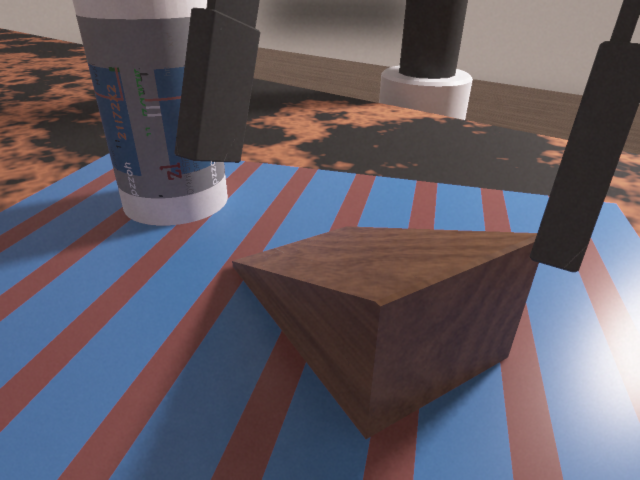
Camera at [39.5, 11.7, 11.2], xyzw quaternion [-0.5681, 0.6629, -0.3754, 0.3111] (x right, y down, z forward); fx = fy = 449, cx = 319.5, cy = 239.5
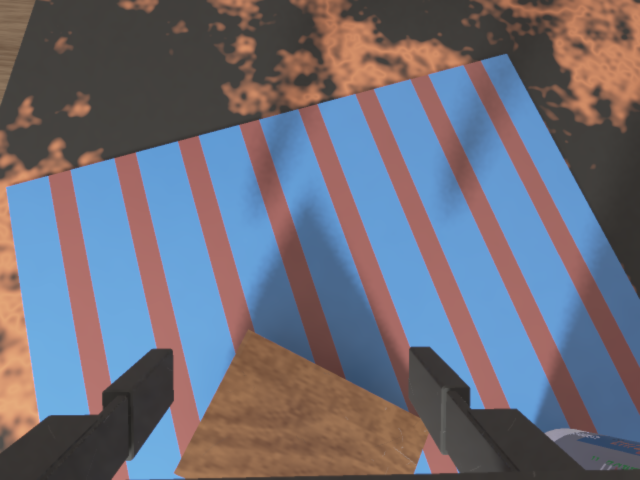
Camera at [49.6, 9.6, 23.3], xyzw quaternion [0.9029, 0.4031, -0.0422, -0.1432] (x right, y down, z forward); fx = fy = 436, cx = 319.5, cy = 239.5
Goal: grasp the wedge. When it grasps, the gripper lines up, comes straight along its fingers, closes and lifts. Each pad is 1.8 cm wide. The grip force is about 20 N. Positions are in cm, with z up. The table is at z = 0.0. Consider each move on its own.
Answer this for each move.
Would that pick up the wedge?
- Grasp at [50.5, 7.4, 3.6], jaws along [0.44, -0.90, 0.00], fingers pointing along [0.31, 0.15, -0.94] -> Yes
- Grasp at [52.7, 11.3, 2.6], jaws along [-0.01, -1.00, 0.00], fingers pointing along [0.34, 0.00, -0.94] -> No
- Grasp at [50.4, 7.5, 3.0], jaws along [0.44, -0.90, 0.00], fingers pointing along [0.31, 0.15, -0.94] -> Yes
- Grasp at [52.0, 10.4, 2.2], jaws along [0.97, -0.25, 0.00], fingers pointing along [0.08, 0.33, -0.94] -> No
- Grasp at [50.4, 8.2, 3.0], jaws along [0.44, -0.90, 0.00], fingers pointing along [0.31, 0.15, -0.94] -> Yes
